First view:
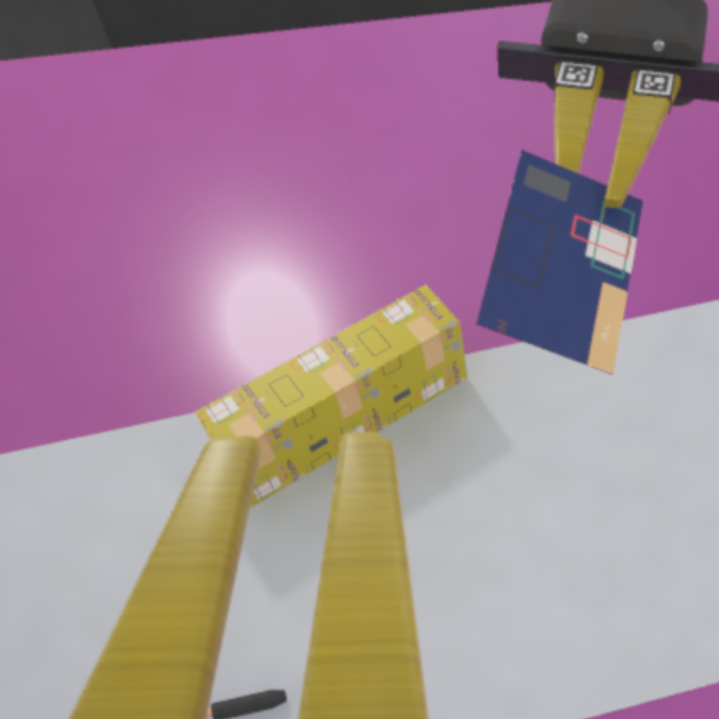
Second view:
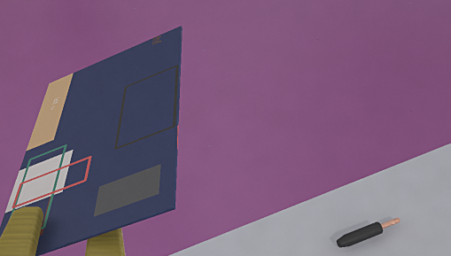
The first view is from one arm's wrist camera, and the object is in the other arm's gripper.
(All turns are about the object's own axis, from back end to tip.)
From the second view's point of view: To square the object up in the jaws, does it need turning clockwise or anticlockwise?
clockwise
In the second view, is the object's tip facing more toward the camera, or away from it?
away
